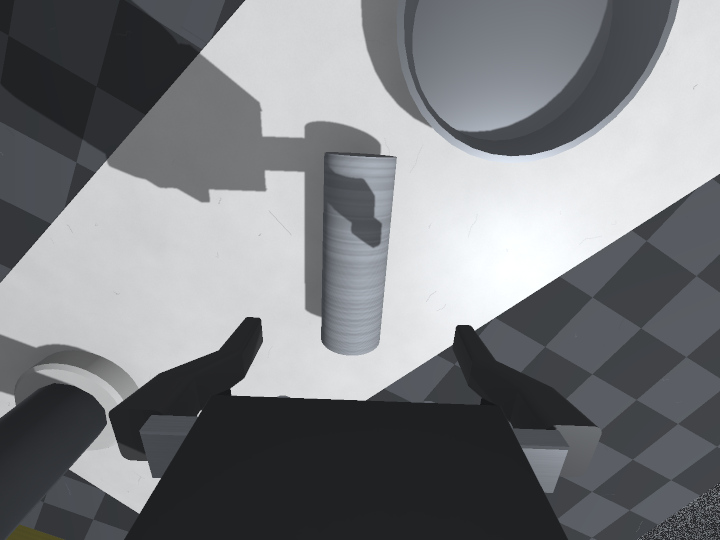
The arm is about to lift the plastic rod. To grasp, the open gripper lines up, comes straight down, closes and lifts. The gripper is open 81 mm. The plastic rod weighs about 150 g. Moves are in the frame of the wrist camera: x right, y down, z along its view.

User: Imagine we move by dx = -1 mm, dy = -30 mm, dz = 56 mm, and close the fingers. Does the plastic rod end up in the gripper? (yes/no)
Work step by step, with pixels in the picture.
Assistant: Open fingertips: (288, 262) and (425, 267)
Their height above the table: 38 mm
Way in: clear.
The fingers overlap it by 3 mm from their tips.
They meet a corner or a slope.
That's too steep for friction to hold.
Answer: no

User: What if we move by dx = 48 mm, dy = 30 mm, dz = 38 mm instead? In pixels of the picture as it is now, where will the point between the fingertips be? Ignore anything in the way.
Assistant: (449, 376)

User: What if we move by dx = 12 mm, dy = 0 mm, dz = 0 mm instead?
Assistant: (385, 334)
